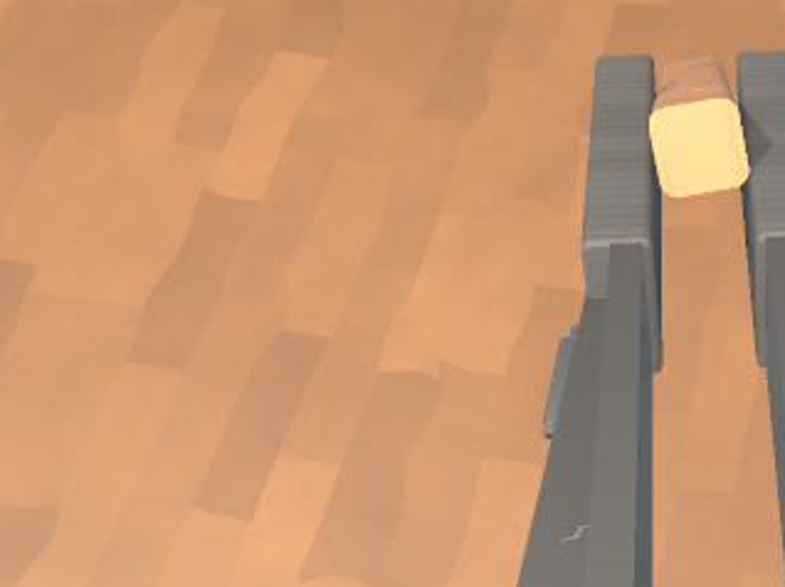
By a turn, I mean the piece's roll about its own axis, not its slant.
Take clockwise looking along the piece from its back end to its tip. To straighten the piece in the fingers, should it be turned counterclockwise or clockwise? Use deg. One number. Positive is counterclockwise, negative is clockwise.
-8

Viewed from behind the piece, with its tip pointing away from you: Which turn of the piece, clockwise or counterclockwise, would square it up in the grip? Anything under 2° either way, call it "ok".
clockwise
